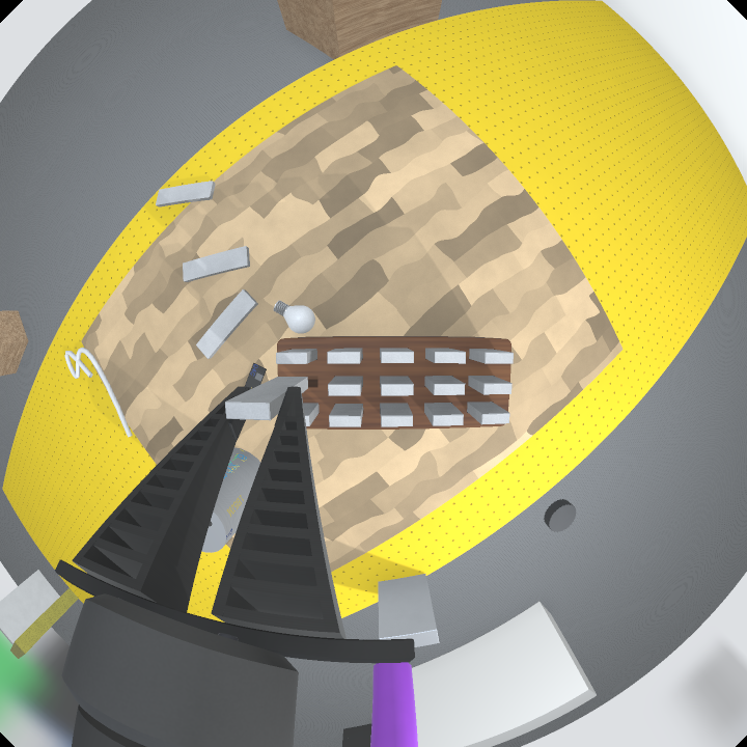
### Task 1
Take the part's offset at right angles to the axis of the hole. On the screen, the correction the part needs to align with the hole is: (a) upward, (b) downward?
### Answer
(b) downward

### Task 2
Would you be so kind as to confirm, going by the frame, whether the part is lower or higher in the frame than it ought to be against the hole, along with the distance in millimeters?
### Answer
Higher, 4.7 mm

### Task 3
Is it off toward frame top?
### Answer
Yes
